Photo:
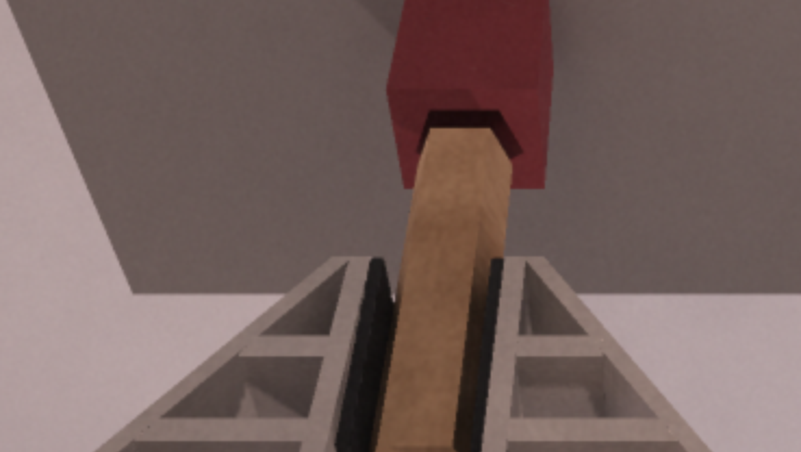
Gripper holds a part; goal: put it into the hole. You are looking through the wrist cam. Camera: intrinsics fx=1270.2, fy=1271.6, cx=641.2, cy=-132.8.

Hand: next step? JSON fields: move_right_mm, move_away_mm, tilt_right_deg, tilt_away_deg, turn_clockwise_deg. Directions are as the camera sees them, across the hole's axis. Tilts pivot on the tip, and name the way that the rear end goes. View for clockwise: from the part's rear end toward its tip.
{"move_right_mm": 0.3, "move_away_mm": 0.4, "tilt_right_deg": 0, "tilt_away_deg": 0, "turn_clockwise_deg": 0}

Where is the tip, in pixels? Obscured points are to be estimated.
(463, 155)

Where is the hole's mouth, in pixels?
(468, 140)

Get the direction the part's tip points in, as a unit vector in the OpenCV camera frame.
[0.00, -0.62, 0.79]

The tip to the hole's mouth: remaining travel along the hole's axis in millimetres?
2.3 mm

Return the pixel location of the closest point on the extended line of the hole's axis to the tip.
(465, 157)

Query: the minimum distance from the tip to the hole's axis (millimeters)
0.5
